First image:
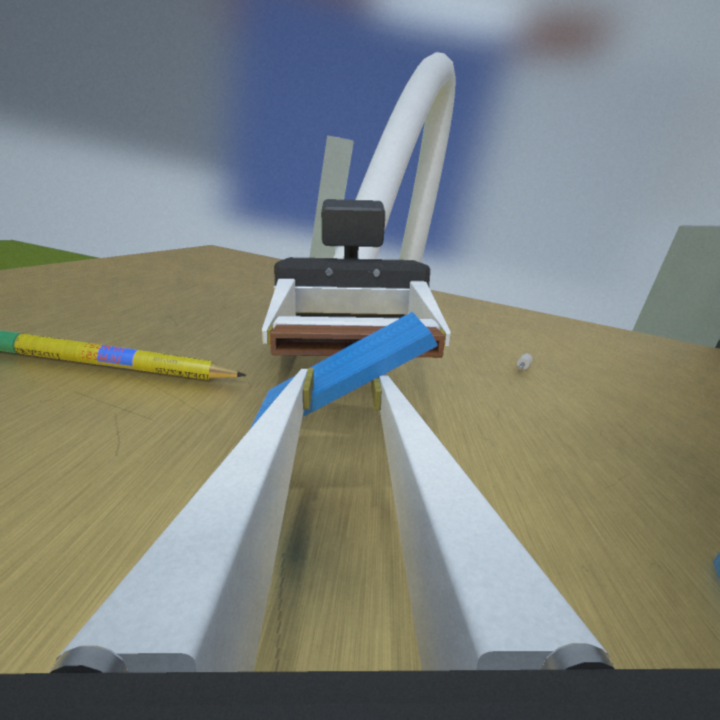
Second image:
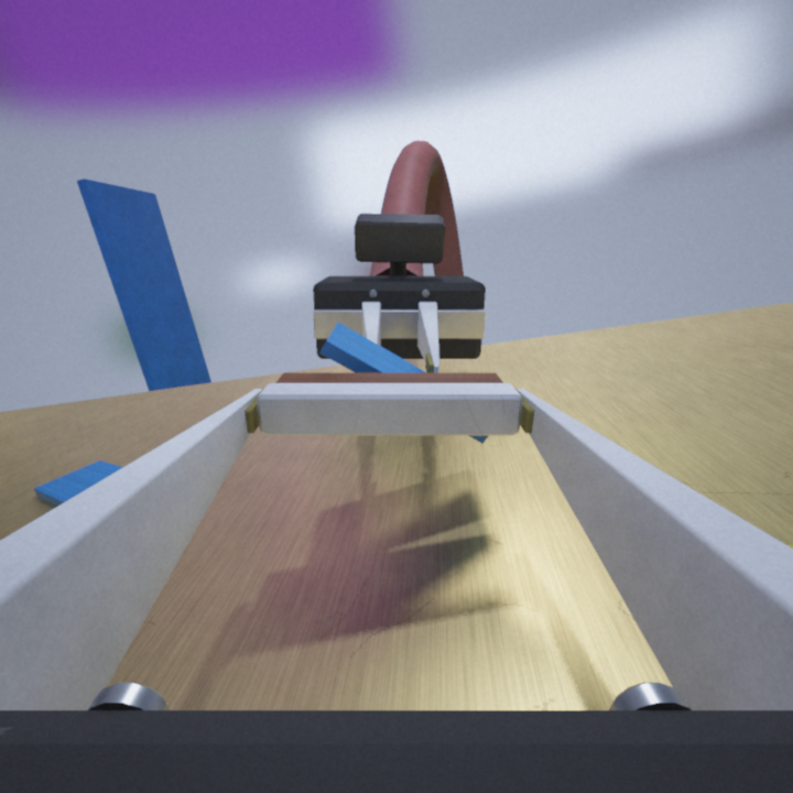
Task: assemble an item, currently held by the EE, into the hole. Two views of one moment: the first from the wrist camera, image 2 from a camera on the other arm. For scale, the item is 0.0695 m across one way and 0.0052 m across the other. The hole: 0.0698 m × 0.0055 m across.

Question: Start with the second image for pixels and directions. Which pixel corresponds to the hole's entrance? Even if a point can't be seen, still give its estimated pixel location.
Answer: (389,386)
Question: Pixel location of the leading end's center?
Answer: (408,394)
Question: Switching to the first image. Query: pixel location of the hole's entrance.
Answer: (357,345)
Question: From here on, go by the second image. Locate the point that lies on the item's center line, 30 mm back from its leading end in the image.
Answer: (405,370)
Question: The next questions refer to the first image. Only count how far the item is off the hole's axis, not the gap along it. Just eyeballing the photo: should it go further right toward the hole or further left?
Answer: It should go further right.
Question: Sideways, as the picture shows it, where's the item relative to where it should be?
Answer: Too far left
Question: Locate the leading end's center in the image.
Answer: (341,356)
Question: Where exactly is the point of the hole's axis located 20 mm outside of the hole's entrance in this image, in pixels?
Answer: (359,359)
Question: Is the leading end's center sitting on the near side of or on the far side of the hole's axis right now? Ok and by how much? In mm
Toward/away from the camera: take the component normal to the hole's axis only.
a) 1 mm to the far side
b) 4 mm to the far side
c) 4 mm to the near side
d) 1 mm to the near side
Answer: b
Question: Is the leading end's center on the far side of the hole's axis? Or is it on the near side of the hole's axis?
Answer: far side
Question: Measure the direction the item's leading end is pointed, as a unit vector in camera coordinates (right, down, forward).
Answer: [-0.02, -0.30, 0.95]
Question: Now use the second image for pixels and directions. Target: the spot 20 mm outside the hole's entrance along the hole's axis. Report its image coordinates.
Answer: (389,370)
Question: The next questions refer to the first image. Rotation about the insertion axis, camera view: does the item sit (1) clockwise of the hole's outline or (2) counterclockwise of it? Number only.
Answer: 2
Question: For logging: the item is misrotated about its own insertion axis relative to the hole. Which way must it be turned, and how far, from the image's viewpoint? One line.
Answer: clockwise 31 degrees
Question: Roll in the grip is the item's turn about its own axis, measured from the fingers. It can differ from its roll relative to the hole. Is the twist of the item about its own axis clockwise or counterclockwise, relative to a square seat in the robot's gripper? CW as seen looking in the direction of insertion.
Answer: counterclockwise
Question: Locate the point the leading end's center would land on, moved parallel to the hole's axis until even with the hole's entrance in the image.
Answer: (341,354)
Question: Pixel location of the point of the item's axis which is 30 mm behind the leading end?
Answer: (341,382)
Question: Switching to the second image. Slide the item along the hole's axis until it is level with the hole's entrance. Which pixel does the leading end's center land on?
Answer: (408,397)
